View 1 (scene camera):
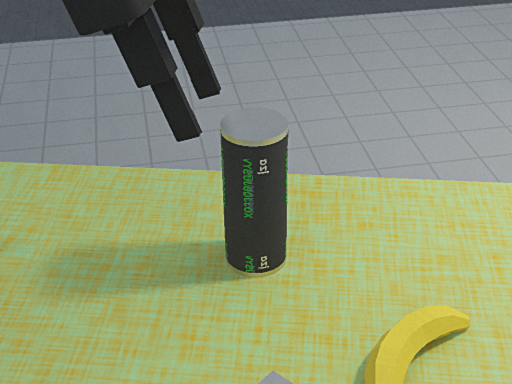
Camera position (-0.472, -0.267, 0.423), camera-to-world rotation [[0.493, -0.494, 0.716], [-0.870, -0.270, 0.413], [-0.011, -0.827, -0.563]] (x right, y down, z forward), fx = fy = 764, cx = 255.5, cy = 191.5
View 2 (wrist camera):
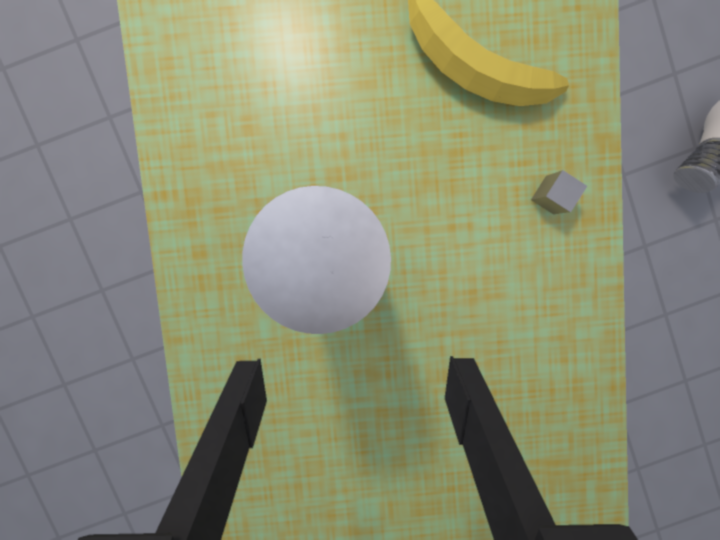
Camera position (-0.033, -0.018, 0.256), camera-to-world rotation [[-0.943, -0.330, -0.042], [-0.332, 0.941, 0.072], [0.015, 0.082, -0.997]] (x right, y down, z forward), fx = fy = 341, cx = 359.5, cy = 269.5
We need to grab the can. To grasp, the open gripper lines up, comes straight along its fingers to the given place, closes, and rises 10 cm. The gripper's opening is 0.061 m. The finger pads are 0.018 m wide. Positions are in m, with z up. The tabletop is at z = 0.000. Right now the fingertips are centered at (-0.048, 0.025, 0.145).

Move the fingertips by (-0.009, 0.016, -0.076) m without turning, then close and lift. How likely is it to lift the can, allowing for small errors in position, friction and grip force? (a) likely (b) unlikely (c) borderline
b

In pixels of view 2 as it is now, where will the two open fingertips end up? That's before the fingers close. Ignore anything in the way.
(306, 356) and (415, 355)

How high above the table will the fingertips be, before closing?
0.069 m

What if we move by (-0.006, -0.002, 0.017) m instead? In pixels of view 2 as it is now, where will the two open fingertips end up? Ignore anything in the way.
(272, 404) and (486, 401)

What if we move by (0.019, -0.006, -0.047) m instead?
(254, 315) and (385, 313)
